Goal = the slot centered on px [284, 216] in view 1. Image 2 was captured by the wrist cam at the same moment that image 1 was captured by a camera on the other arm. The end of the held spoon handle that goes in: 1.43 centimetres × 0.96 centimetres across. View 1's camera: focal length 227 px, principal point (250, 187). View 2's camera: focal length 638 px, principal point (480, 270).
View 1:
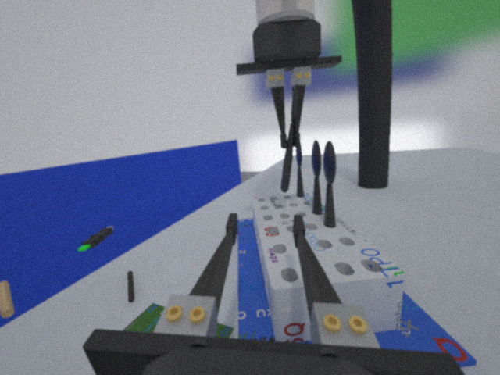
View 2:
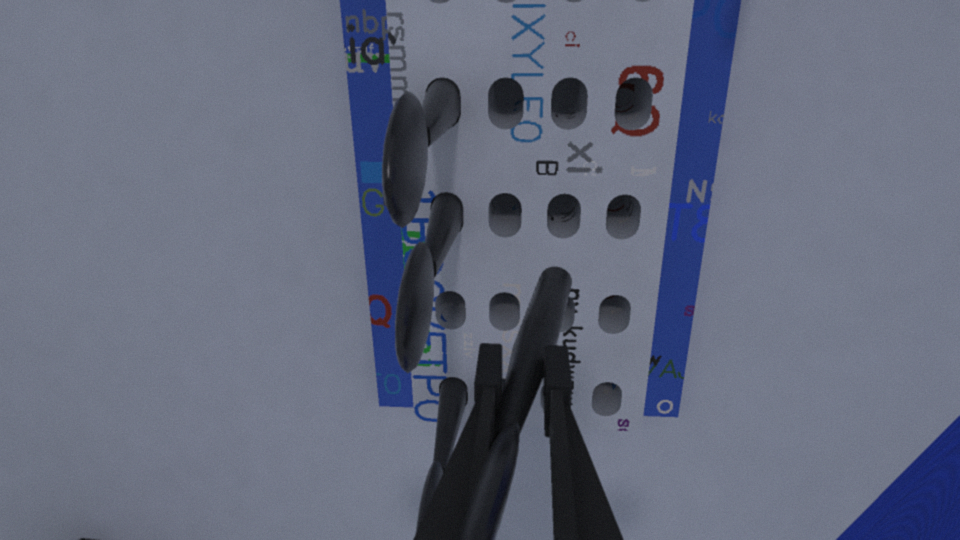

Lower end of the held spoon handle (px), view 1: (284, 191)
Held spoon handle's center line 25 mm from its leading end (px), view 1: (286, 170)
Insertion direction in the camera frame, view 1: [0.09, 0.97, 0.23]
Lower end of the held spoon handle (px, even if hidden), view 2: (554, 283)
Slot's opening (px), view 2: (563, 216)
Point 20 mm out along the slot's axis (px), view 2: (566, 240)
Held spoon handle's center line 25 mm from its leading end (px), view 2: (542, 320)
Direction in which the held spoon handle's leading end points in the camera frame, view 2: [0.23, -0.37, 0.90]
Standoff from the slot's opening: 2.61 cm
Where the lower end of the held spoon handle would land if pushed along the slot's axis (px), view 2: (551, 248)
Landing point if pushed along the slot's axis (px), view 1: (285, 212)
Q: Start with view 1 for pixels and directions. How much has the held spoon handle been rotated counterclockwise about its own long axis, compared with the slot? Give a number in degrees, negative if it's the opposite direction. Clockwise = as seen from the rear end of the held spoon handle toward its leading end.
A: -18.8
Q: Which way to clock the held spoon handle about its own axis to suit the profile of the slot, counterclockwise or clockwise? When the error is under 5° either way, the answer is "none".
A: Counterclockwise
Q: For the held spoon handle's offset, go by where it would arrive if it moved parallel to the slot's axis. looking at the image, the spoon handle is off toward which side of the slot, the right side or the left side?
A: the right side
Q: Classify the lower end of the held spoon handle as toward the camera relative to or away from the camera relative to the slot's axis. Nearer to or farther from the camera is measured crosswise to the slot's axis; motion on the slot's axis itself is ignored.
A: Away
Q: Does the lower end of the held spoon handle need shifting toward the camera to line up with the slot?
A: Yes
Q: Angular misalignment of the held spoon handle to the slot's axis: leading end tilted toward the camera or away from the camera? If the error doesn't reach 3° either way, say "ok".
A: ok
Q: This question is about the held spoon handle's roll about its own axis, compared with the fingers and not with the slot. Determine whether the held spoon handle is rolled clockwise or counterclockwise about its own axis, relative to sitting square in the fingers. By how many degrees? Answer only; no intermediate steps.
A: 19.0° clockwise
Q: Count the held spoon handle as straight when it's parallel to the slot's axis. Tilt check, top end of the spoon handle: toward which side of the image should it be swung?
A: Left
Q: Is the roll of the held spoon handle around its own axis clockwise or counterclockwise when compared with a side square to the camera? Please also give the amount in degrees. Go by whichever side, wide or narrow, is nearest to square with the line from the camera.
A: Can't tell exactly from this view: somewhere between 27.0° clockwise and 11.0° counterclockwise. I'd look again from closer, or from another side.
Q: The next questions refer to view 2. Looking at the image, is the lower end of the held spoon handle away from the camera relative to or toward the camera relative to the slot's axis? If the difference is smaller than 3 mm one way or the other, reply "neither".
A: Away
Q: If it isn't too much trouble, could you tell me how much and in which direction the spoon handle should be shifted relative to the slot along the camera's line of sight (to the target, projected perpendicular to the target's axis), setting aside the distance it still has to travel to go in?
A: 10.7 mm toward the camera
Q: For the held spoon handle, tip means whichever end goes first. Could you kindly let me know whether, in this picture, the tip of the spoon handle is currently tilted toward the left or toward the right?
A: The tip is tilted toward the right.
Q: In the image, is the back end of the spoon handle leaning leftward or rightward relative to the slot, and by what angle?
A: Leftward, 8.6°
